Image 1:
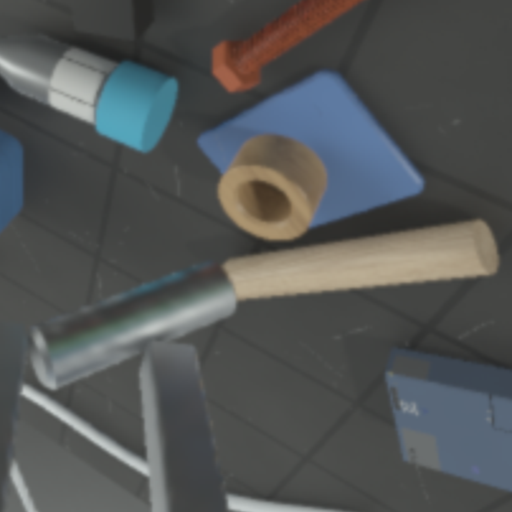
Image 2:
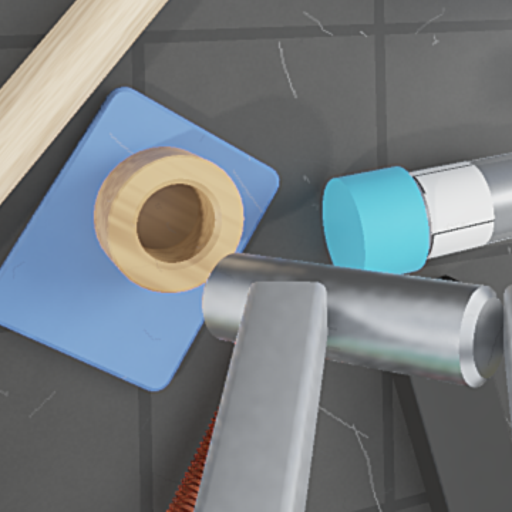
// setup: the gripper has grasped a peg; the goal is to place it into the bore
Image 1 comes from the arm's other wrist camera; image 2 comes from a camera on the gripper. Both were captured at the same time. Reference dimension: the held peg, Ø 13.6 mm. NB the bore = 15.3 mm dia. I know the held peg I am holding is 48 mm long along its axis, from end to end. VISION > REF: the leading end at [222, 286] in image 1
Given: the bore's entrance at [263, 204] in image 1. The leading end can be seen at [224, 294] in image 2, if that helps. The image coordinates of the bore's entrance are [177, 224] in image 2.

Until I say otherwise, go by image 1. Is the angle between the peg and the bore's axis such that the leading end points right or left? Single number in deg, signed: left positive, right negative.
-33
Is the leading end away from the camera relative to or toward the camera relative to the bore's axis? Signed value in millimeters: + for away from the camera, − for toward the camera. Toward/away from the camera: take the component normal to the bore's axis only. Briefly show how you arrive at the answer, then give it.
Image 1: leading end at [222, 286], bore at [263, 204]
Image 2: leading end at [224, 294], bore at [177, 224]
Let g be the gap along the axis, d the offset away from image 1's camera, and s the offset to the right in image 1
s ≈ 0.7 mm
In image 1 it looks 21.5 mm out along the axis: 0.72 g + 0.69 d = 21.5
In image 2 it looks 13.0 mm out along the axis: 0.3 g - 0.6 d - 0.74 s = 13.0
Solving: g = 34.8 mm, d = -5.1 mm
Answer: -5.1
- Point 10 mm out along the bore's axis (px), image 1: [250, 228]
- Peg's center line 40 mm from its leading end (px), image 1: [70, 346]
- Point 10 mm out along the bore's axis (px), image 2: [190, 234]
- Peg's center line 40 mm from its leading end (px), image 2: [441, 329]
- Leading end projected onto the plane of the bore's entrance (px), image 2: [173, 250]
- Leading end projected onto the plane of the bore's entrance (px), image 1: [271, 194]
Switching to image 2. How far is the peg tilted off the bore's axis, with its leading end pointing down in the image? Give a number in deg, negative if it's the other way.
+1
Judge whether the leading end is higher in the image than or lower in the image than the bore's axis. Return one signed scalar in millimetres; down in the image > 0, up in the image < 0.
+5.0
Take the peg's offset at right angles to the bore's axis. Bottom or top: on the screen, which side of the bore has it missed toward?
bottom
